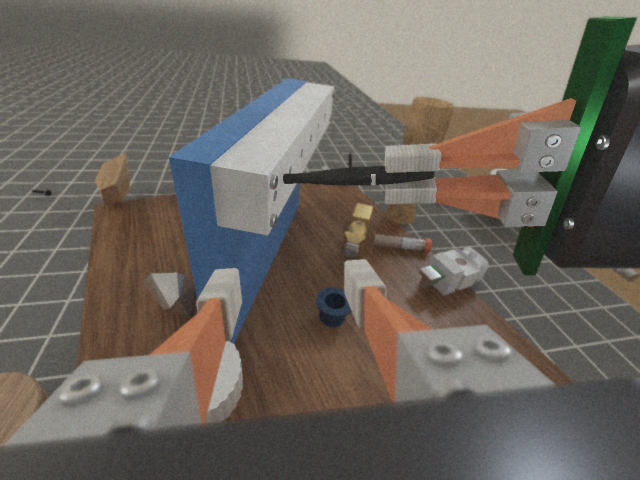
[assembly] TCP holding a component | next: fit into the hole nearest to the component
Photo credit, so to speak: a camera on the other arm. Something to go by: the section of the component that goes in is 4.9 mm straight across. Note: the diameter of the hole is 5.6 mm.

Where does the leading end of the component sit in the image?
(284, 178)
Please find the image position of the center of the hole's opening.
(275, 195)
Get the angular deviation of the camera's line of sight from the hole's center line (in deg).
76
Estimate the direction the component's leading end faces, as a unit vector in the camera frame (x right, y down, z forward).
[-0.99, 0.00, 0.17]
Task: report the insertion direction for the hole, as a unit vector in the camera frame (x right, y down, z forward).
[-0.98, -0.19, 0.09]
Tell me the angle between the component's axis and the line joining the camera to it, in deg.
74
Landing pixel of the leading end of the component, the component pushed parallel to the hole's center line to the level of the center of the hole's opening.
(279, 178)
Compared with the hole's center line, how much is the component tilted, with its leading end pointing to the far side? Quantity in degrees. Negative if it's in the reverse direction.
3
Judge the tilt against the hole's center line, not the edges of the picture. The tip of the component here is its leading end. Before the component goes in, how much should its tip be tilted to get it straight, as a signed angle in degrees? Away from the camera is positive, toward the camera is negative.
-3°
